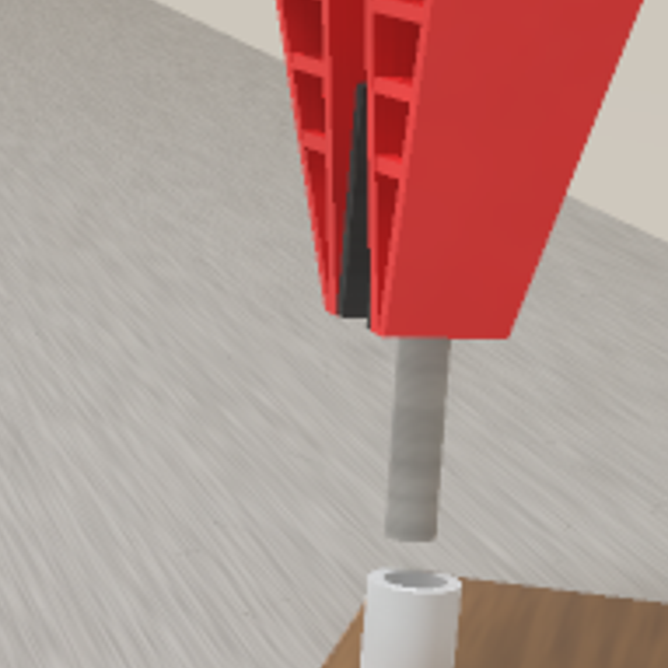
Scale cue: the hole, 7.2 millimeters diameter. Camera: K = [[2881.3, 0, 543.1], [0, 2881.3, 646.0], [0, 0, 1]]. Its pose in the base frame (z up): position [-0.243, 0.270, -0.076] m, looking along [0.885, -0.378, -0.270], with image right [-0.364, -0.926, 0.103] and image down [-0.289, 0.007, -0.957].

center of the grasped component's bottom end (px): (409, 536)
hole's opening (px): (415, 580)
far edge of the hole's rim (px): (415, 571)
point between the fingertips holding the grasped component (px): (416, 324)
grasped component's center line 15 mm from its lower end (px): (419, 404)
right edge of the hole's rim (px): (447, 583)
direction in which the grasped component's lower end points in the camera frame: [-0.08, 0.96, 0.28]
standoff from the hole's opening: 4 mm
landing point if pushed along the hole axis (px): (406, 570)
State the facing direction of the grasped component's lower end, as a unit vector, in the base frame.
[0.00, -0.02, -1.00]
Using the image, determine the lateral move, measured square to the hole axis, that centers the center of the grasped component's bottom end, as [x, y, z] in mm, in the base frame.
[-3.9, 0.4, 0.0]
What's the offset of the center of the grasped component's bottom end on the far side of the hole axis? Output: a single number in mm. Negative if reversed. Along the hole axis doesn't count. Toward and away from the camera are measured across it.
+4
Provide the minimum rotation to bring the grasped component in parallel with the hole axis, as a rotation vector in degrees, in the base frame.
[1, 0, 0]
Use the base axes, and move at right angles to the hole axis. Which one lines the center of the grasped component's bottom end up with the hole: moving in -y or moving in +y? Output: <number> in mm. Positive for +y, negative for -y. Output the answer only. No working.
0
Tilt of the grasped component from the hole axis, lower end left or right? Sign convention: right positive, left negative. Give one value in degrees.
+1
